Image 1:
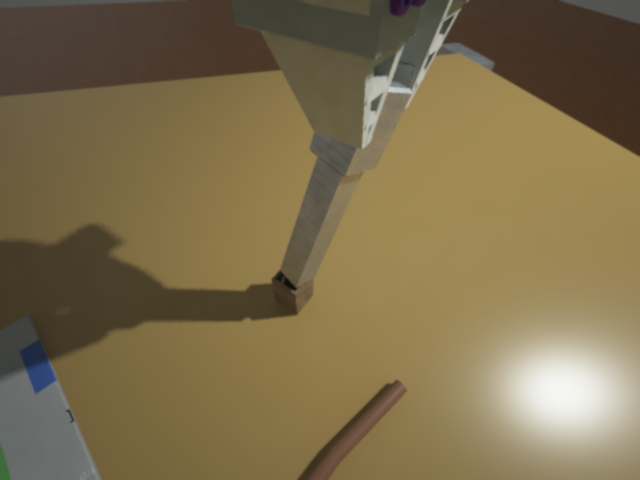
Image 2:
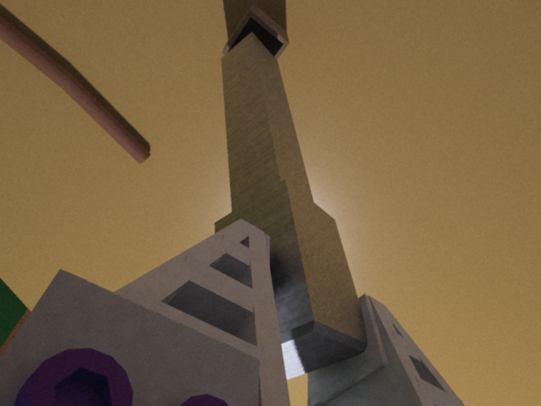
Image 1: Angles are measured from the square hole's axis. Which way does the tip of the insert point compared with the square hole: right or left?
Left
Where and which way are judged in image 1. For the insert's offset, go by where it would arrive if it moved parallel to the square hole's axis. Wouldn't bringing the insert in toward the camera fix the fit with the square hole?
No
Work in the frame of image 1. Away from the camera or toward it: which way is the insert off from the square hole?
toward
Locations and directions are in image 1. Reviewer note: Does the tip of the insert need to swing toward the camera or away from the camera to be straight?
The tip needs to swing 6° away from the camera.
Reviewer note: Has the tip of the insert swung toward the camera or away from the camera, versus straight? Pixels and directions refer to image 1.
The tip has swung 6° toward the camera.
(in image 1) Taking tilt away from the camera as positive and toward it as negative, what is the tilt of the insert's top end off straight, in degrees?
+6°
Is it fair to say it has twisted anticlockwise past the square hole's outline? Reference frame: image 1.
No
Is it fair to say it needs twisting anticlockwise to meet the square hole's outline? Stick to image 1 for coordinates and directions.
Yes
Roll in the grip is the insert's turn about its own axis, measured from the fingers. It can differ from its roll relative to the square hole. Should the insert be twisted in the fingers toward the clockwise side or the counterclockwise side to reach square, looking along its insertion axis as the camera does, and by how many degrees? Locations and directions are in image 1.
the counterclockwise side, 14 degrees
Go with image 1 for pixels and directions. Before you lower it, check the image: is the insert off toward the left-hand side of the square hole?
No
